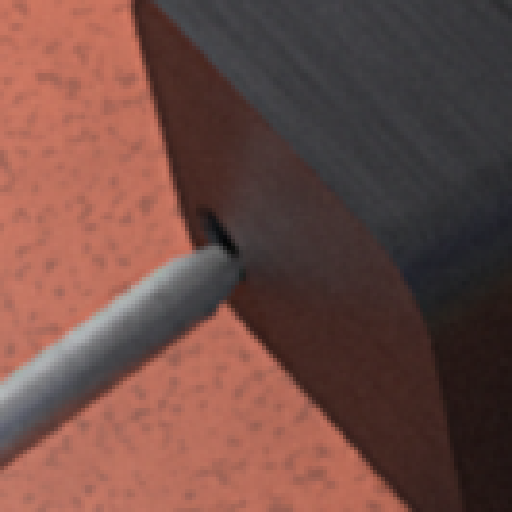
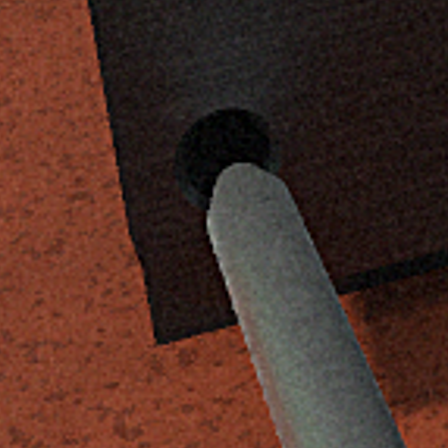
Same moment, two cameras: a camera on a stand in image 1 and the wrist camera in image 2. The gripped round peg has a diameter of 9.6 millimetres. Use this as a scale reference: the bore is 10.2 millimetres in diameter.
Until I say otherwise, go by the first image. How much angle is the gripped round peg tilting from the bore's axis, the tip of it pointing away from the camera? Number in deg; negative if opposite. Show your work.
If it were straight, the gripped round peg would be seen about 76° from end-on
It's seen about 72° from end-on
Its back end leans 76 - 72 = 4° toward the camera, so its tip points away from the camera
Final answer: +4
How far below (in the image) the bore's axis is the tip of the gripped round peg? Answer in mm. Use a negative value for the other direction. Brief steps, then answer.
Tip at [225, 264], bore at [221, 243]
Gap along the axis ≈ 0.5 mm
Pushed straight in, it lands at [228, 262]
Its miss has a component of 19.6 px down in the image
Scale that way ≈ 7.45 px/mm
Offset = 19.6 / 7.45 = 2.6 mm
Final answer: +2.6
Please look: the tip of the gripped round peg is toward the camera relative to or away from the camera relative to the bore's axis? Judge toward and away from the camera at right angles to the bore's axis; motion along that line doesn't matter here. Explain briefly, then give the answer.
The first image: tip at [225, 264], bore at [221, 243]
The second image: tip at [239, 188], bore at [227, 160]
Let g be the gap along the axis, d the offset away from the first image's camera, and s the offset downward in the first image
s ≈ 2.6 mm
In the first image it looks 1.0 mm out along the axis: 0.97 g + 0.25 d = 1.0
In the second image it looks 0.9 mm across the axis (right is positive): -0.61 d + 0.79 s = 0.9
Solving: g = 0.5 mm, d = 1.9 mm
Final answer: Away
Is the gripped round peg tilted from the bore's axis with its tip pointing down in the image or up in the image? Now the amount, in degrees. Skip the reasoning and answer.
Up, 6°
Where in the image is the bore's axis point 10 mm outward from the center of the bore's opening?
[157, 280]
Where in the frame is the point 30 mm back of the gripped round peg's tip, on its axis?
[46, 393]
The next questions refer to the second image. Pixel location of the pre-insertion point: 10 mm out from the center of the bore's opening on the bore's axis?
[235, 210]
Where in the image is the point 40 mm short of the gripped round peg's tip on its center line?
[333, 422]
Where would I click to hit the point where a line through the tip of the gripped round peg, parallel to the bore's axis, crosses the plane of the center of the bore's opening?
[239, 185]
